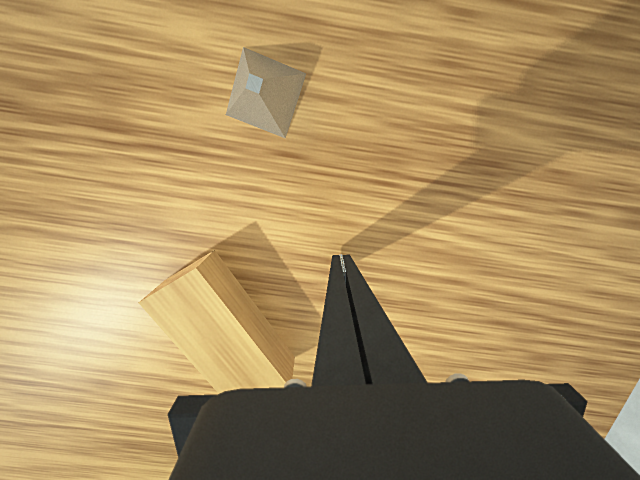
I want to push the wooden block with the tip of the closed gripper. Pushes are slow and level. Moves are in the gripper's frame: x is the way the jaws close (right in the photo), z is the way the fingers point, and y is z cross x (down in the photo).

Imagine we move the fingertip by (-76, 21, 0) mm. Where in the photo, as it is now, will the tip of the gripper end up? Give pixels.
(216, 298)

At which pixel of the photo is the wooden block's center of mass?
(226, 333)

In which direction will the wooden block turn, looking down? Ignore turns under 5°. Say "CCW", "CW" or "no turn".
CCW
